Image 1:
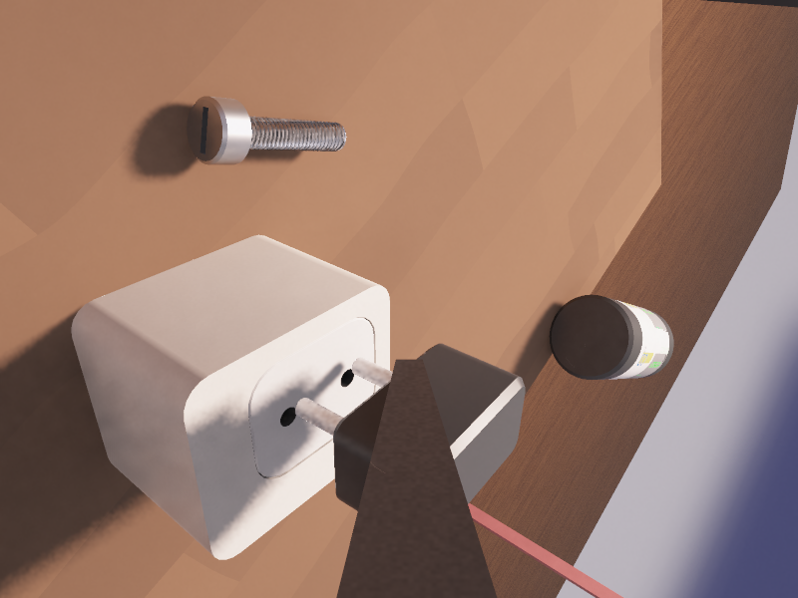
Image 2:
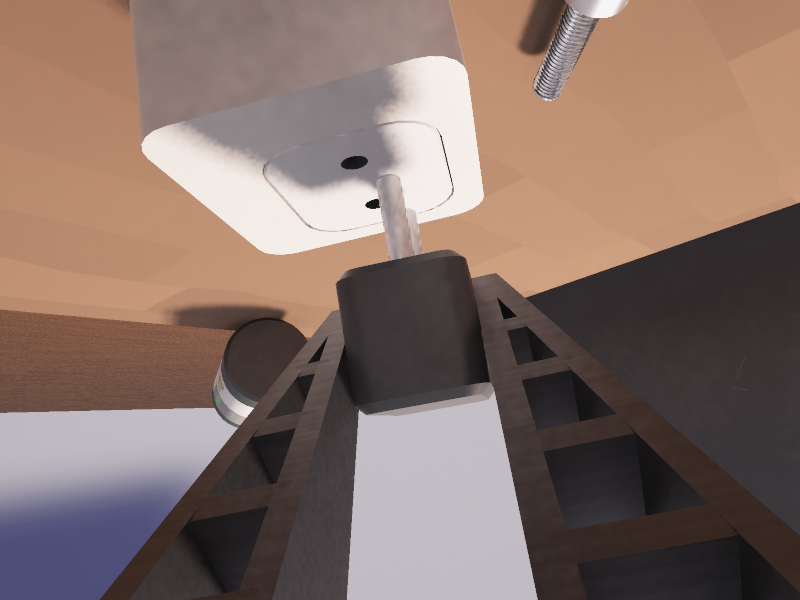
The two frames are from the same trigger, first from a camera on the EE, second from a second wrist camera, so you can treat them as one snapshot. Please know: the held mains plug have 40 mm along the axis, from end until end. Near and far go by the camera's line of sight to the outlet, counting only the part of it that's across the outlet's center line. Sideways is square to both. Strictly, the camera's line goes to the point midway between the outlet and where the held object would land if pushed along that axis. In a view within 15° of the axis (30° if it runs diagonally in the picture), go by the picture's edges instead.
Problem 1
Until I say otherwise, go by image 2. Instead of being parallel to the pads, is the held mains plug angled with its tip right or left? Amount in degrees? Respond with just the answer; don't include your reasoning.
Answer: Right, 2 degrees

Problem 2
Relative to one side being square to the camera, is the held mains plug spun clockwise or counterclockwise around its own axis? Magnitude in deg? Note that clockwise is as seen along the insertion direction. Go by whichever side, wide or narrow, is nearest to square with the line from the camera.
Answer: Counterclockwise, 6 degrees

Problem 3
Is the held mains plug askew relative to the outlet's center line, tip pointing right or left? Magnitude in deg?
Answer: Right, 1 degree

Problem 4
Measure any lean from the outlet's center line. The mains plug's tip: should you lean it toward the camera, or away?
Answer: away

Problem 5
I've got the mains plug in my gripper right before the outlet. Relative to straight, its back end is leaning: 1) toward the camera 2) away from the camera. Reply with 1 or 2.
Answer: 2

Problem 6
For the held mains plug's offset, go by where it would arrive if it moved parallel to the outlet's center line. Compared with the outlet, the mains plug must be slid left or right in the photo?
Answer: Left
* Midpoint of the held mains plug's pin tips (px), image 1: (329, 384)
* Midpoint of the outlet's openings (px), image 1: (319, 396)
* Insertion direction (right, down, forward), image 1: [-0.76, -0.33, 0.56]
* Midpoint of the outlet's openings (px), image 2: (366, 184)
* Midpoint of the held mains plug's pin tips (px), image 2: (396, 195)
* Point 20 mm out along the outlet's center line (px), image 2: (384, 283)
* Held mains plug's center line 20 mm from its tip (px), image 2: (415, 298)
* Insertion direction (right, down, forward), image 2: [-0.18, -0.95, 0.26]
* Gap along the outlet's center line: 3.5 mm
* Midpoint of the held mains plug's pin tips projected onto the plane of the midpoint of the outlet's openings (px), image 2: (393, 178)
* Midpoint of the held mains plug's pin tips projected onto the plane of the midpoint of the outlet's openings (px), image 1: (318, 378)

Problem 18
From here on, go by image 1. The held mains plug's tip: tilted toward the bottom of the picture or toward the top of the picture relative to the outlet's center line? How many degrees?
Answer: Down, 2 degrees

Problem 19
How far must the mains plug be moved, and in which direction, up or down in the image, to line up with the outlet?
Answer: 3.6 mm down

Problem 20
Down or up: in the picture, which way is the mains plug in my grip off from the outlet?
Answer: up
